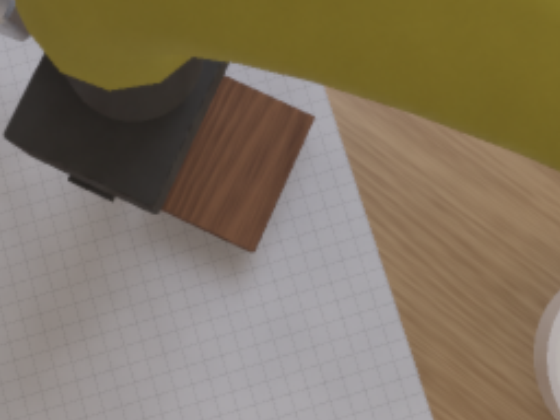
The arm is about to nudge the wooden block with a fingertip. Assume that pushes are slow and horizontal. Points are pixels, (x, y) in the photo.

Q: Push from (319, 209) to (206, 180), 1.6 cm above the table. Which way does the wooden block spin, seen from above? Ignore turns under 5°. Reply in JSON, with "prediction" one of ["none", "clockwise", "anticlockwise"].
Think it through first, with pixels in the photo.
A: In the photo, it goes mostly left.
The center of mass is at (233, 163).
The push's line passes below the center of mass.
Pushing left, below the center of mass, turns it clockwise.
Answer: {"prediction": "clockwise"}
